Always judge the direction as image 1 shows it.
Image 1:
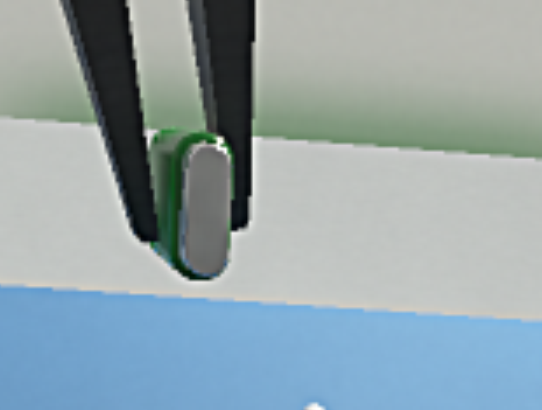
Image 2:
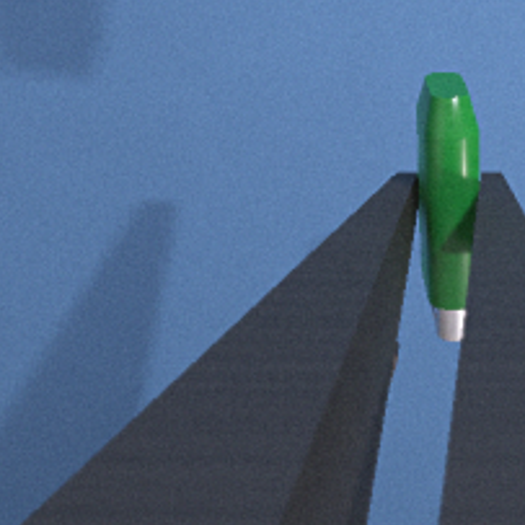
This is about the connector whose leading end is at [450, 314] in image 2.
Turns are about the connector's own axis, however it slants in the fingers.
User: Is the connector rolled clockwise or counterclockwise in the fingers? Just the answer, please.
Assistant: clockwise
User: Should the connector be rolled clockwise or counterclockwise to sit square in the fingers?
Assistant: counterclockwise
